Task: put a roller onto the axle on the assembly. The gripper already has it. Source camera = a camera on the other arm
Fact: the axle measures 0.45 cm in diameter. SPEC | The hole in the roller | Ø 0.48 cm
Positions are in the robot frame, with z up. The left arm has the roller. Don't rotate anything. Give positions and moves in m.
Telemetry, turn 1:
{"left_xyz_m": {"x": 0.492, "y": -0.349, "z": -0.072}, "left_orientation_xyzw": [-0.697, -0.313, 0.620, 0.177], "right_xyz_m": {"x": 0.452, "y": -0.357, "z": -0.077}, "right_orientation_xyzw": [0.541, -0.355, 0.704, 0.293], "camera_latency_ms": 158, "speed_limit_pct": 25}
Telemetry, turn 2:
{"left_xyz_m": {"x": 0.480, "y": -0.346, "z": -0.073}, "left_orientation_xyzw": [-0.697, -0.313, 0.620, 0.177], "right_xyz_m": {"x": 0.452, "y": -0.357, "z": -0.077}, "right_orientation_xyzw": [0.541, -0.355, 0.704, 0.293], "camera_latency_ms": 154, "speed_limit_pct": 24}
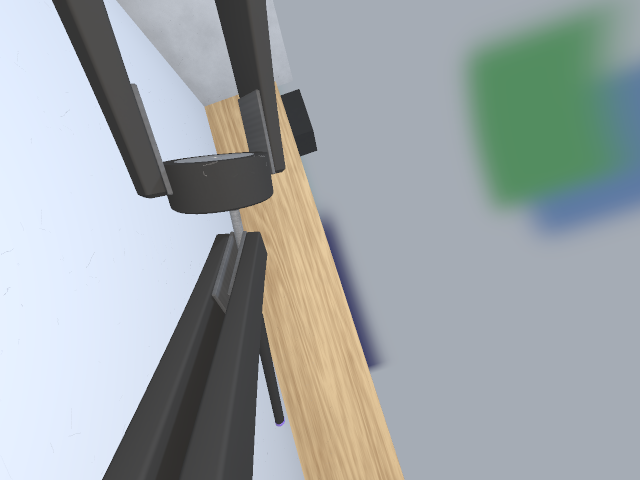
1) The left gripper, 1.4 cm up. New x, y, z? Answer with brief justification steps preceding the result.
Now at {"x": 0.480, "y": -0.346, "z": -0.073}
Move by {"x": 0.000, "y": 0.000, "z": 0.014}
x: 0.480 + 0.000 = 0.480
y: -0.346 + 0.000 = -0.346
z: -0.073 + 0.014 = -0.059
Answer: {"x": 0.480, "y": -0.346, "z": -0.059}
